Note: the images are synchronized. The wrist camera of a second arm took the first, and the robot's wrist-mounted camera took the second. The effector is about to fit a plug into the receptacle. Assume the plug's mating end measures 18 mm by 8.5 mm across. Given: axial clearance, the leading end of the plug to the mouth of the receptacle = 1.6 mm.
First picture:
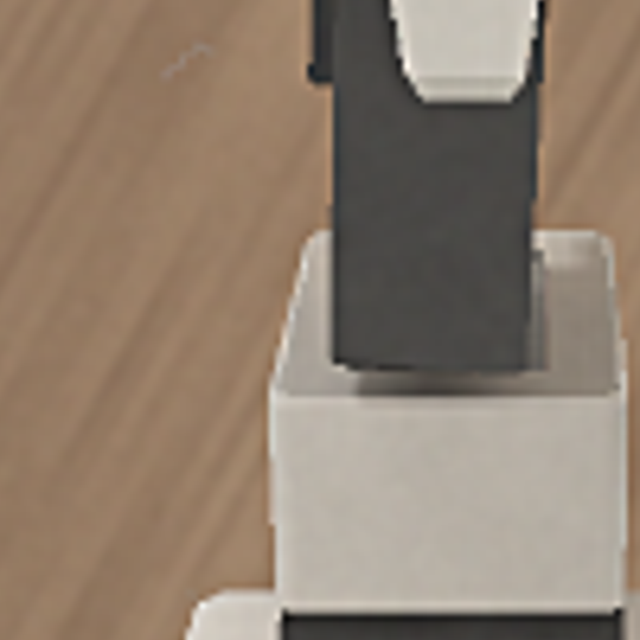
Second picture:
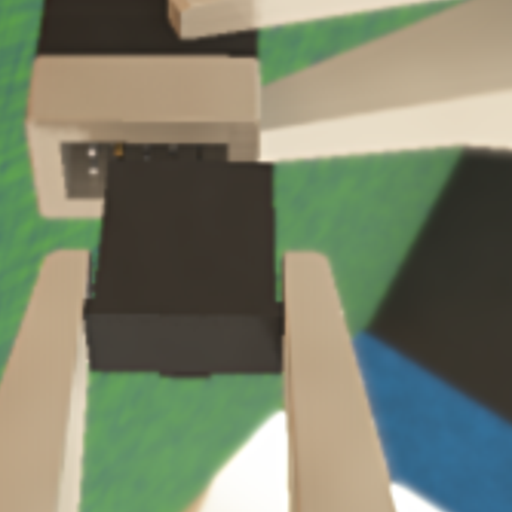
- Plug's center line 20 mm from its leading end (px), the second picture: (185, 321)
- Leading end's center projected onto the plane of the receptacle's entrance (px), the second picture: (191, 177)
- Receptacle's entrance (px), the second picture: (145, 171)
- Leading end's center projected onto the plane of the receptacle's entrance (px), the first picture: (434, 341)
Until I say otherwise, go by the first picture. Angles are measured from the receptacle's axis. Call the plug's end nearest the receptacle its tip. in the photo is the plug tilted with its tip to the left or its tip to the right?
left
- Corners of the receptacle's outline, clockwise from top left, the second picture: (59, 142), (228, 143), (227, 200), (66, 199)
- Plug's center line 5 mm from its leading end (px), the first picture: (437, 201)
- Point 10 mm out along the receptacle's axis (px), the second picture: (141, 237)
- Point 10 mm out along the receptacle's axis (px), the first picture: (451, 98)
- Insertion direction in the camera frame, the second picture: [0.00, -0.78, 0.63]
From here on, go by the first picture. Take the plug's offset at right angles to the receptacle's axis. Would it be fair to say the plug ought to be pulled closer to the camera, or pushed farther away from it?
pushed
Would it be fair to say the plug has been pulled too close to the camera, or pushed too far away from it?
pulled
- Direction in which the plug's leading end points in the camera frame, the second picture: [0.01, -0.74, 0.67]
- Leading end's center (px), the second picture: (191, 187)
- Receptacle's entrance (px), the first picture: (453, 306)
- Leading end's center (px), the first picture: (433, 307)
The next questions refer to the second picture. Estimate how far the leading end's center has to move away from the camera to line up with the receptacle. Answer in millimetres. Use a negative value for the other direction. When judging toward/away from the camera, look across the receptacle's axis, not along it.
-0.5
